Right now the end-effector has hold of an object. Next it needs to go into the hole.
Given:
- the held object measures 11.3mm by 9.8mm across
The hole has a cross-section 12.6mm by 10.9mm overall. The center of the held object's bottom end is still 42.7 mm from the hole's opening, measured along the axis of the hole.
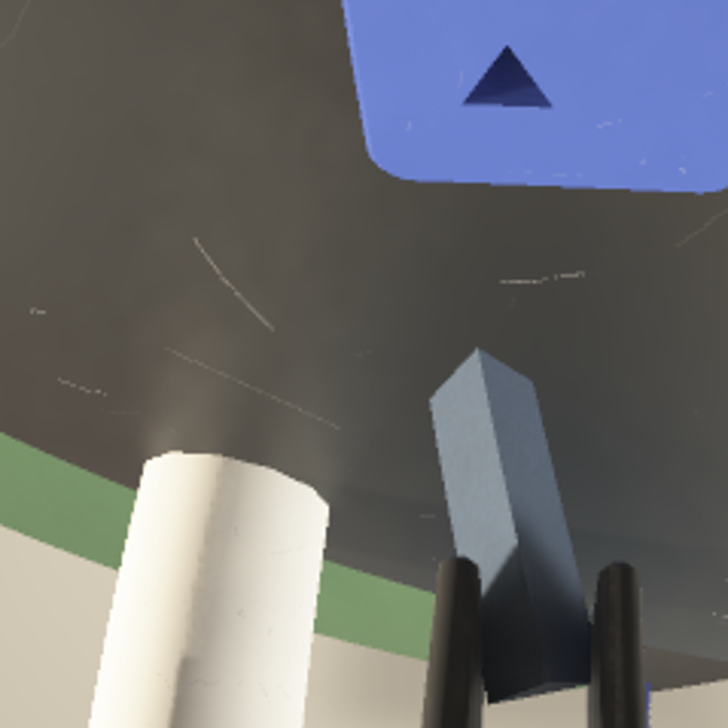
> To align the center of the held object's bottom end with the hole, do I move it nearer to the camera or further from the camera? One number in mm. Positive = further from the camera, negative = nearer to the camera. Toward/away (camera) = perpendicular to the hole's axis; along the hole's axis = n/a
-2

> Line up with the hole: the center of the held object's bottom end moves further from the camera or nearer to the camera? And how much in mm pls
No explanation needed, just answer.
Nearer, 2 mm

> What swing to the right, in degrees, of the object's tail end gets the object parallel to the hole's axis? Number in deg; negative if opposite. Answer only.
-14

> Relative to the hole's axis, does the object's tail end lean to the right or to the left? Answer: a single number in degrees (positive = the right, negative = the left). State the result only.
14

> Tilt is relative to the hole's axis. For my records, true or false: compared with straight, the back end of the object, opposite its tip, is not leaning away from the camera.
False

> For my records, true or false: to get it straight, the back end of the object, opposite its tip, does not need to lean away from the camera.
True
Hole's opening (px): [507, 86]
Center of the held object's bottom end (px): [480, 377]
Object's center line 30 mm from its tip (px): [540, 658]
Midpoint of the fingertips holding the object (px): [537, 614]
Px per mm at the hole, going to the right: 7.5
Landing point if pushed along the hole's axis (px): [507, 97]
